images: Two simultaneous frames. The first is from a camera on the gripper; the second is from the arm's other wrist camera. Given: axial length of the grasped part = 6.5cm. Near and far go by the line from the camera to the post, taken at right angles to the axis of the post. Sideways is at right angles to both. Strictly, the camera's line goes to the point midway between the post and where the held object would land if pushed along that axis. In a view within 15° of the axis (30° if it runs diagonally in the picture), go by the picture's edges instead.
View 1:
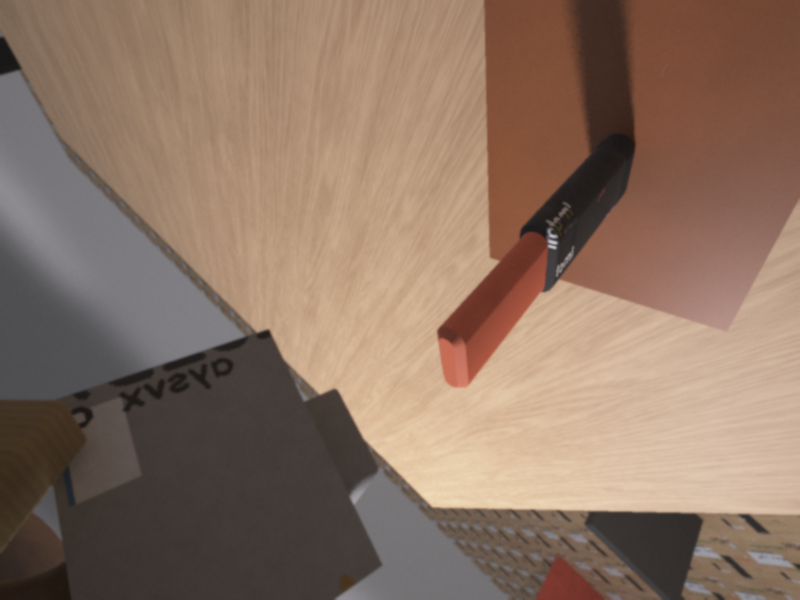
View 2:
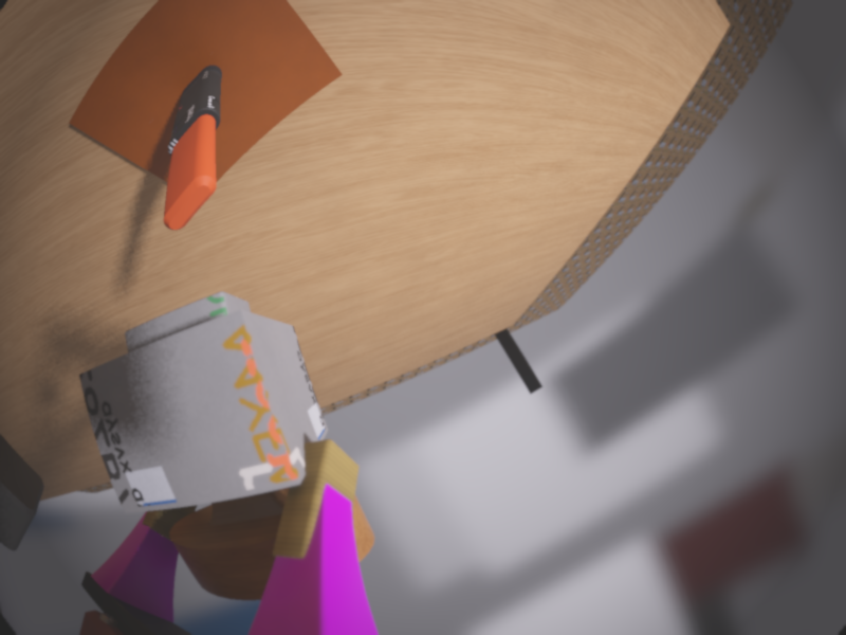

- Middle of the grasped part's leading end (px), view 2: (185, 316)
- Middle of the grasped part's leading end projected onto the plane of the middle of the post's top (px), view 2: (181, 224)
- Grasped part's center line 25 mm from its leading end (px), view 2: (212, 416)
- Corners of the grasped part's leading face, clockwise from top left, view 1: (336, 385), (380, 469), (352, 507), (320, 441)
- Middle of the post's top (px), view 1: (448, 364)

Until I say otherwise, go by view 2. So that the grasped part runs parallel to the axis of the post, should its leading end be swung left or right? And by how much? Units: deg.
5° right

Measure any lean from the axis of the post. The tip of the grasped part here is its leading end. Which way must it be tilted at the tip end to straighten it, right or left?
right

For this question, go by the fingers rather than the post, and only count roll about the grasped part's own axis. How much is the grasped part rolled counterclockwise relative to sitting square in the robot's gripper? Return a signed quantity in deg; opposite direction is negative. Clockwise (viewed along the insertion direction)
-23
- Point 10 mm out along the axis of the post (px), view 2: (188, 230)
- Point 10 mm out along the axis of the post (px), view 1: (425, 392)
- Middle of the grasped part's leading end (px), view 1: (345, 452)

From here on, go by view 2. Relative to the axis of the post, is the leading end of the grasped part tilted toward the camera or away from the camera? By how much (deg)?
21° toward

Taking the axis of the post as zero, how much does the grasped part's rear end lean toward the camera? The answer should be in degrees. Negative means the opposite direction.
-21
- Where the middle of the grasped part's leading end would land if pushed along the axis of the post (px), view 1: (440, 344)

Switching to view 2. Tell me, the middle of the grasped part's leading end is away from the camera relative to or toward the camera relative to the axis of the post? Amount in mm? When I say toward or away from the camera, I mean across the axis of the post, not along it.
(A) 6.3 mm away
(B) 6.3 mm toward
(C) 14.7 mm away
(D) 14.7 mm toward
A

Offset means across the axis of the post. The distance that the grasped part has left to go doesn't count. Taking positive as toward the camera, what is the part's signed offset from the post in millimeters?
-6.3 mm
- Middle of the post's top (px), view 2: (188, 208)
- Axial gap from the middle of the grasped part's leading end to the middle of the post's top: 33.6 mm

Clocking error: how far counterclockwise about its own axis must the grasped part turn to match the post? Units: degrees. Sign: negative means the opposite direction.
23

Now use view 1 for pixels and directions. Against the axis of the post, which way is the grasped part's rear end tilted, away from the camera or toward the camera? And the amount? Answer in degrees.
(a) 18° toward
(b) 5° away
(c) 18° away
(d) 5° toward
d

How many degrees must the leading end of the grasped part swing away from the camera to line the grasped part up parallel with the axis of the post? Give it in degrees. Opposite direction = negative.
-5
